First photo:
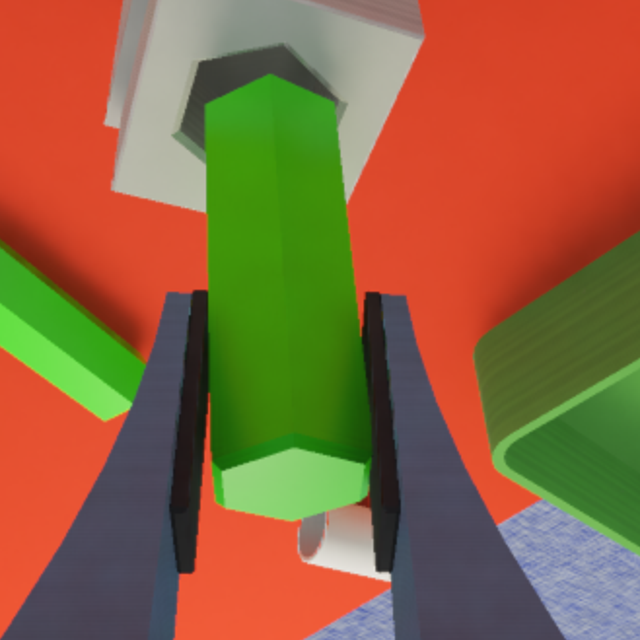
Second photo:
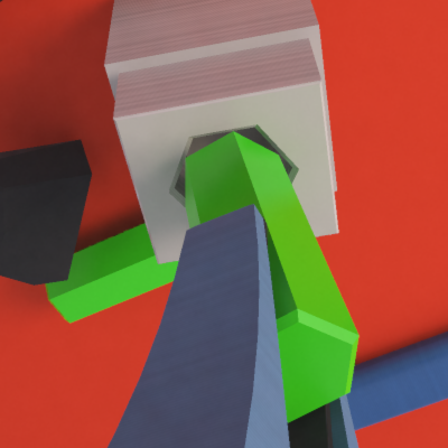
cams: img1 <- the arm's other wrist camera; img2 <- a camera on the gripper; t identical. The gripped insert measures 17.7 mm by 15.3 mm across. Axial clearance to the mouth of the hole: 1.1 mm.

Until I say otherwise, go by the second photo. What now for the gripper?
Swing the gripped insert's rear end 5.9° to the left and 4.5° further from the camera, pivoting on its tip. Turn it 17.5° clockwise, as seen from its rear end. Shift the gripped insert 1.3 mm further from the camera. Then slide it straight in.
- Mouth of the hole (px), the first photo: (258, 119)
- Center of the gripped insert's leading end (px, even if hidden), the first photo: (269, 125)
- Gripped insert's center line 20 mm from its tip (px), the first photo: (277, 251)
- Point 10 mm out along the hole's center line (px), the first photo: (259, 171)
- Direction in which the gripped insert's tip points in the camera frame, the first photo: [-0.08, -0.84, 0.53]
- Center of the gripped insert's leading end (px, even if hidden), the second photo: (230, 178)
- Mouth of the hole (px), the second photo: (233, 180)
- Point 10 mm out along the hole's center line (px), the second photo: (236, 215)
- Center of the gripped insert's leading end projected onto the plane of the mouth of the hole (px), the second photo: (230, 174)
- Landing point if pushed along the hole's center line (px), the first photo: (269, 120)
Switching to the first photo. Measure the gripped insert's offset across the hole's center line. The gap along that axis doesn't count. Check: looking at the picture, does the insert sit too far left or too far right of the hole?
Too far right
